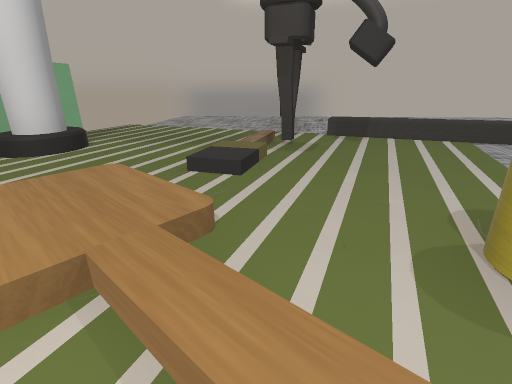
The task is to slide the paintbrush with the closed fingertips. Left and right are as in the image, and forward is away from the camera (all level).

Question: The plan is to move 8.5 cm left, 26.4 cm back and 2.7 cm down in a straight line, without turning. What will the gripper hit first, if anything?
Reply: The table
